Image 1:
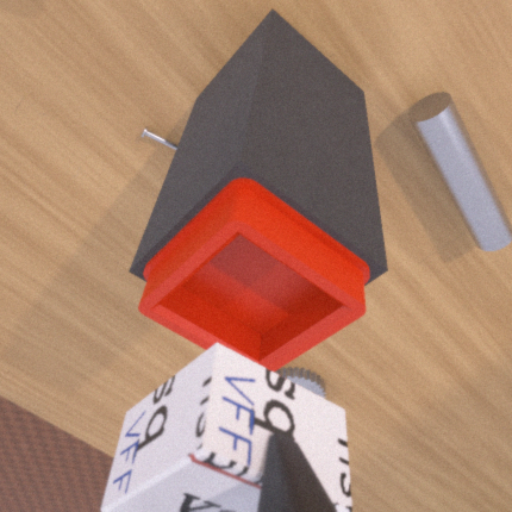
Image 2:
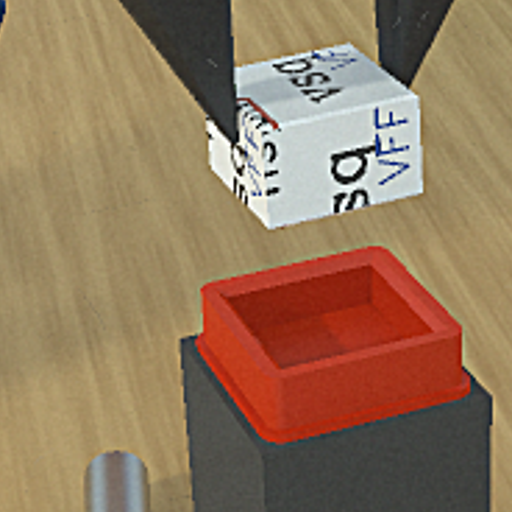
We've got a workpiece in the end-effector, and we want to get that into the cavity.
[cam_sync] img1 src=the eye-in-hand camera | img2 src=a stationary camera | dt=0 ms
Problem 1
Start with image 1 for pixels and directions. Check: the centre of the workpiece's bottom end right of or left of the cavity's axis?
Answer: Left
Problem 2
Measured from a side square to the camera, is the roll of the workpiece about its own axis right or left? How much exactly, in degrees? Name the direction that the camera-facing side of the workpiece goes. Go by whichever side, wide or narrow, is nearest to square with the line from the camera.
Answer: Right, 34 degrees
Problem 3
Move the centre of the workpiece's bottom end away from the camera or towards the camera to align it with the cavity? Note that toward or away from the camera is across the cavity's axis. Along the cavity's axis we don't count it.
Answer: Away
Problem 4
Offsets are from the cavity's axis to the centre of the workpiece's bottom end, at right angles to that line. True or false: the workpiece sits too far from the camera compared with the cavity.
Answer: False
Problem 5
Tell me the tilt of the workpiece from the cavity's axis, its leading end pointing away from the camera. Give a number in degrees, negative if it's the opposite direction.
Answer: 0
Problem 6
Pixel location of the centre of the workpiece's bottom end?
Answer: (233, 407)
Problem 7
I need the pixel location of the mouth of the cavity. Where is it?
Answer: (249, 309)
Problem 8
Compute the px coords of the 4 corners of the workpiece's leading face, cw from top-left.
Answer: (131, 409), (218, 342), (339, 406), (246, 458)
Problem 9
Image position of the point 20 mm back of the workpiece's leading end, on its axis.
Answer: (225, 491)
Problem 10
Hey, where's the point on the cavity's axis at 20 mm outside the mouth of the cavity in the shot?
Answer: (242, 365)
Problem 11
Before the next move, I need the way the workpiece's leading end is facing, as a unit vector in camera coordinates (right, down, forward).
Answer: [0.04, -0.65, 0.76]
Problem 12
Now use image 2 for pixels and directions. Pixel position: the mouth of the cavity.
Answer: (328, 308)
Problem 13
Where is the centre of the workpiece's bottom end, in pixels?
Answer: (315, 183)
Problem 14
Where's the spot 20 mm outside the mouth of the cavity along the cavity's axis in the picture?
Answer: (326, 235)
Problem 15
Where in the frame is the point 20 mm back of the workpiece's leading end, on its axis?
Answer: (309, 102)
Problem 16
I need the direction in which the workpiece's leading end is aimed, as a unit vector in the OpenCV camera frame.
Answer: [0.06, 0.85, 0.53]
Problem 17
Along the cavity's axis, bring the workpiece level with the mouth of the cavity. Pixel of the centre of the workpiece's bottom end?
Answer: (320, 317)
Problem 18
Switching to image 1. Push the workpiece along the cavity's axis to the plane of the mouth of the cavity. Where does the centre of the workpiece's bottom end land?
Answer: (249, 299)
